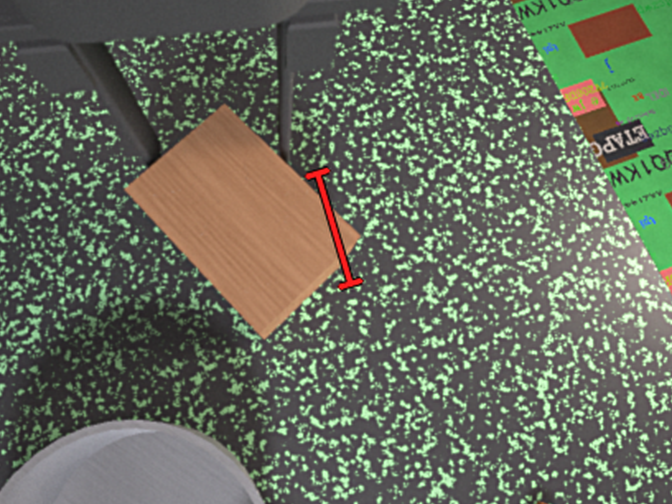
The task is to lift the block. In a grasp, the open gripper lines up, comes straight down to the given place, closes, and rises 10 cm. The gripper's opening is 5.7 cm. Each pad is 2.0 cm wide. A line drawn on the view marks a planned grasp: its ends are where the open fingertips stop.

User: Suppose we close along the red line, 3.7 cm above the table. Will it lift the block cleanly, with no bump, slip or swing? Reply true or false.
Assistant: false
